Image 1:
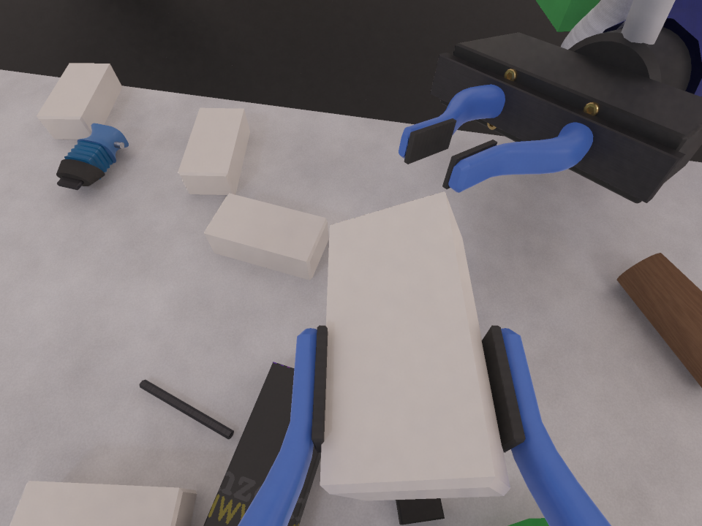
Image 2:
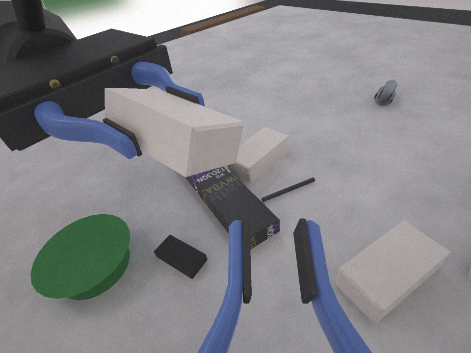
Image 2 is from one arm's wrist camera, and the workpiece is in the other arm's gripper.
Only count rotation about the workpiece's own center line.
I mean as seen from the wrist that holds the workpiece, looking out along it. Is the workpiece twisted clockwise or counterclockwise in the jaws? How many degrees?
Counterclockwise, 24°
